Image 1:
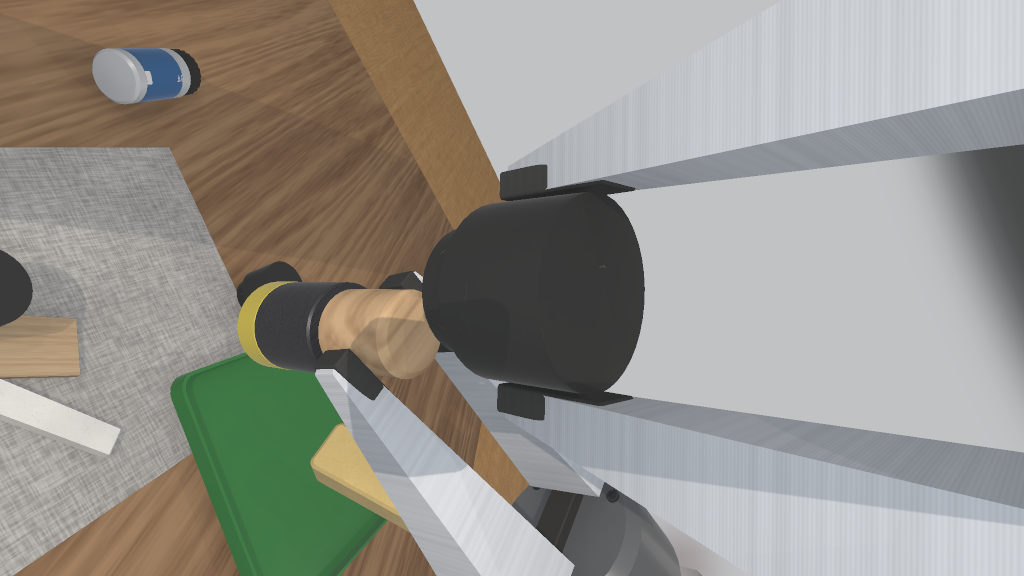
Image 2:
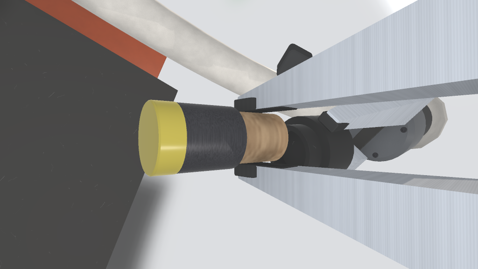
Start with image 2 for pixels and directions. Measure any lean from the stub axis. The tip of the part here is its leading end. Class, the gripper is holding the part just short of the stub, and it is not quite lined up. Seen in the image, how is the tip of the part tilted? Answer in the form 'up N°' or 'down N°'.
down 4.2°

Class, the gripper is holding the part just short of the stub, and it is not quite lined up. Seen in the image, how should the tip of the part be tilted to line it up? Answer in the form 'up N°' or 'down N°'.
up 4.2°

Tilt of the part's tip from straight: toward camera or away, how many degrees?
Toward, 3.2°

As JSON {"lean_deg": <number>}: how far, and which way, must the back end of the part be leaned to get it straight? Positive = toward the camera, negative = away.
{"lean_deg": 3.2}

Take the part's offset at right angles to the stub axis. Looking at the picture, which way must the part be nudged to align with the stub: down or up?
Up

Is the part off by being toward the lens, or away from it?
Away from the lens, 8.7 mm.

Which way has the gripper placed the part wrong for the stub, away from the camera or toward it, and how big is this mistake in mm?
Away from the camera, 8.7 mm.
